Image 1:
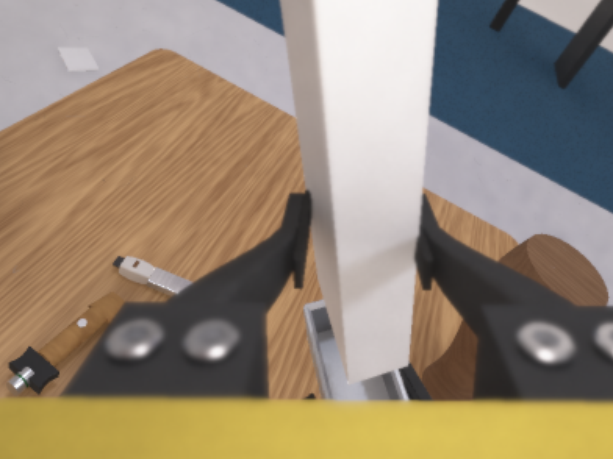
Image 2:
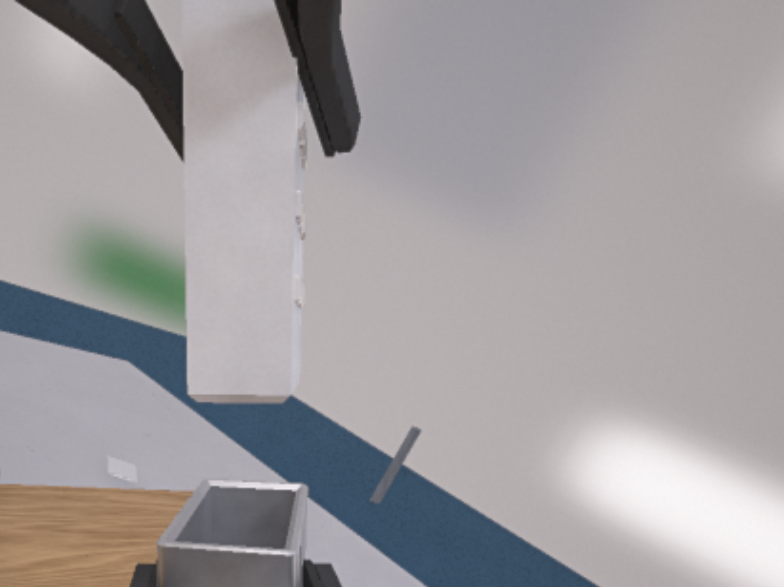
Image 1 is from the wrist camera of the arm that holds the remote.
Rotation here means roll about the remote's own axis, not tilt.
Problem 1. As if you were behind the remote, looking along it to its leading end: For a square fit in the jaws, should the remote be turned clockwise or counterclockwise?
clockwise
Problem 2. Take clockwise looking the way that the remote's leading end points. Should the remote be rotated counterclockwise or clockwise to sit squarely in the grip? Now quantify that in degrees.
clockwise, 16.4°
